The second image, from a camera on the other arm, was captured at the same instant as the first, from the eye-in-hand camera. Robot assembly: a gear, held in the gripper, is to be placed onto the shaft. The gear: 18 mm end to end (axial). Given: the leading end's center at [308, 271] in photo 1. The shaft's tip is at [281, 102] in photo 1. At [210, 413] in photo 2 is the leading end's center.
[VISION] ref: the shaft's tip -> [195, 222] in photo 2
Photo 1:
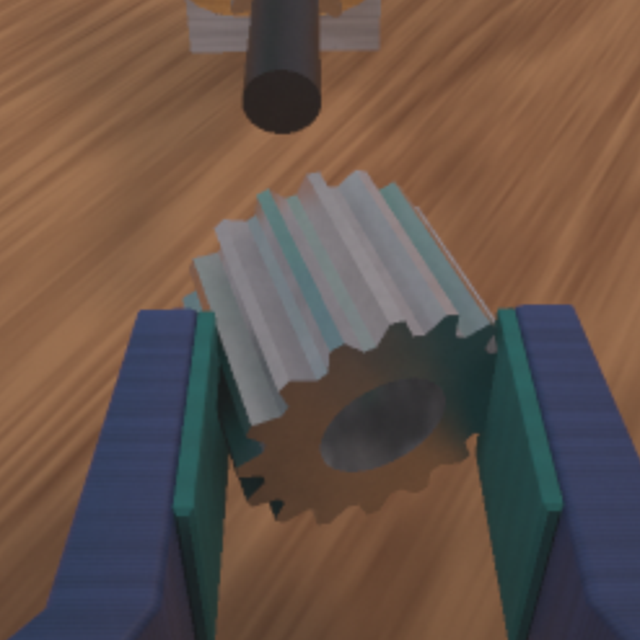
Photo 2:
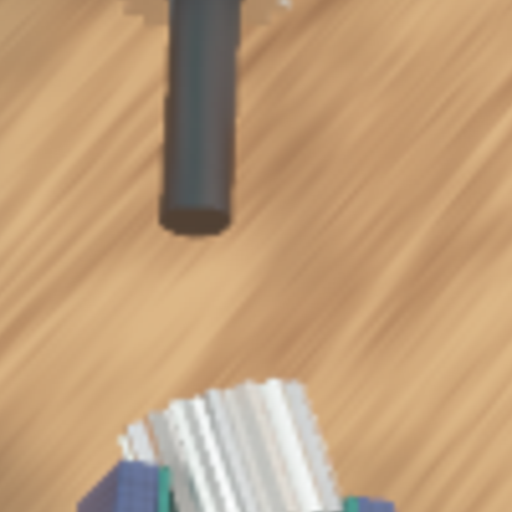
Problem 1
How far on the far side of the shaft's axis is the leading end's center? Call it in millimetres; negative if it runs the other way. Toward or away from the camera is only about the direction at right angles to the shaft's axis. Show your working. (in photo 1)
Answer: Photo 1: leading end at [308, 271], shaft at [281, 102]
Photo 2: leading end at [210, 413], shaft at [195, 222]
Let g be the gap along the axis, d the offset away from photo 1's camera, and s the offset to the right in photo 1
s ≈ 3.1 mm
In photo 1 it looks 15.9 mm out along the axis: 0.59 g + 0.81 d - 0.02 s = 15.9
In photo 2 it looks 25.0 mm out along the axis: 0.9 g + 0.41 d + 0.15 s = 25.0
Solving: g = 27.4 mm, d = -0.2 mm
Answer: -0.2
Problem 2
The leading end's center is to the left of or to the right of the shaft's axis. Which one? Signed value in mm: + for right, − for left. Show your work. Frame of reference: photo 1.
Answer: Leading end at [308, 271], shaft at [281, 102]
Gap along the axis ≈ 27.3 mm
Pushed straight on, it lands at [307, 102]
Its miss has a component of 25.9 px right
Scale that way ≈ 8.29 px/mm
Offset = 25.9 / 8.29 = 3.1 mm
Answer: 3.1
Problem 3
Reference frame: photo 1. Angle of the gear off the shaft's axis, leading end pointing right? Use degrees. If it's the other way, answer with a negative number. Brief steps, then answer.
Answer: Leading end at [308, 271]
10 mm back along its center line: [348, 353]
If it were straight, that would be at [308, 359]
The difference has a component of 39.9 px right
At about 11.68 px/mm, that's 39.9 / 11.68 = 3.4 mm
Its rear end leans asin(3.4 / 10) = 20° that way, so its leading end points left
Answer: -20
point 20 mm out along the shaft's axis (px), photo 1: [277, 218]
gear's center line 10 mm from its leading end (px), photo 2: [234, 485]
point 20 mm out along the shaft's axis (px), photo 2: [189, 358]
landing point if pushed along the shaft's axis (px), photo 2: [218, 225]
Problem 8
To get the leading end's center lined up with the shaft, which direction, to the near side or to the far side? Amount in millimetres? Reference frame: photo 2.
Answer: 1.0 mm to the near side
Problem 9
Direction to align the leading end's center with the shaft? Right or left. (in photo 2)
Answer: left
